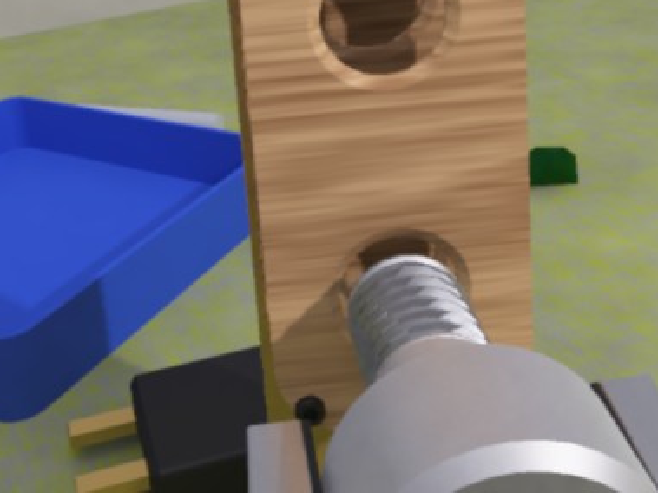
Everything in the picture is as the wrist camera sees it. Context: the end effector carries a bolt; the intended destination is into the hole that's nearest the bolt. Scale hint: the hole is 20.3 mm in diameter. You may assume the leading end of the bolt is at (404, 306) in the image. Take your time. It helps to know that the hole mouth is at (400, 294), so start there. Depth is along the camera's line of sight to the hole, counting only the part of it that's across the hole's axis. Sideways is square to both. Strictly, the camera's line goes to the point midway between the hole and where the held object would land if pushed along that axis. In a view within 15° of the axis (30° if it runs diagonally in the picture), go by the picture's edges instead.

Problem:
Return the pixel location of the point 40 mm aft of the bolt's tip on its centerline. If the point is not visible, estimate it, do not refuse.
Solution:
(473, 484)
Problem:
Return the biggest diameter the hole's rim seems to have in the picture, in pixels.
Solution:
120 px
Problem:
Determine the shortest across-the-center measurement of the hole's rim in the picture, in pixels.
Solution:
106 px
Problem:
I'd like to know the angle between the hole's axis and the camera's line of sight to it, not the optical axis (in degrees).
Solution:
33°
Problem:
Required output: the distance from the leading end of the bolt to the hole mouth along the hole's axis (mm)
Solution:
3.5 mm
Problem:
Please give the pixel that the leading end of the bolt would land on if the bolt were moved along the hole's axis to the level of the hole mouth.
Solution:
(400, 294)
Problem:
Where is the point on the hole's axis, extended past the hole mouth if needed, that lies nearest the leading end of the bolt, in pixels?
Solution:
(404, 306)
